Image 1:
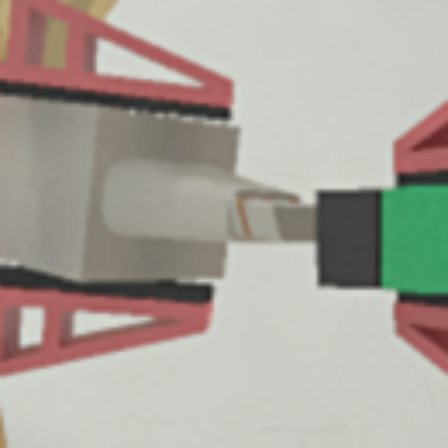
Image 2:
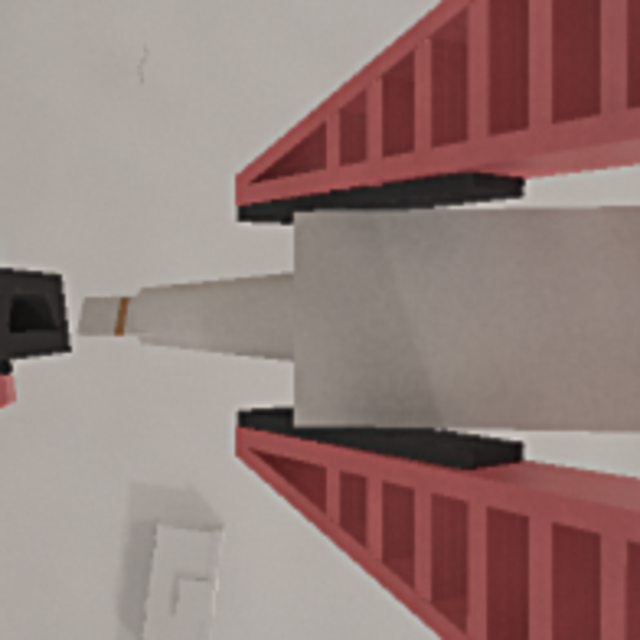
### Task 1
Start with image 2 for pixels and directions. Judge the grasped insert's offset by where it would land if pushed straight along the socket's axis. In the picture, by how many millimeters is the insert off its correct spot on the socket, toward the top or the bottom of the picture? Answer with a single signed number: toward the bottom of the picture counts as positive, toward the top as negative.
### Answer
+1 mm
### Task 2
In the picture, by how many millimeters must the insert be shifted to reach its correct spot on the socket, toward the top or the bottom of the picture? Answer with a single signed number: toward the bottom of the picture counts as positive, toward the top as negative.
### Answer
-1 mm
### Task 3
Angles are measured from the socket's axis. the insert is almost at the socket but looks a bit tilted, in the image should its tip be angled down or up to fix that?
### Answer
its tip should be angled down.
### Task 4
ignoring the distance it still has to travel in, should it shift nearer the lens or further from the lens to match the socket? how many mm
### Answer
further from the lens, 1 mm
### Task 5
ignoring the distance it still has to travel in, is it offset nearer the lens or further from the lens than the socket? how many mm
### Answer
nearer the lens, 1 mm
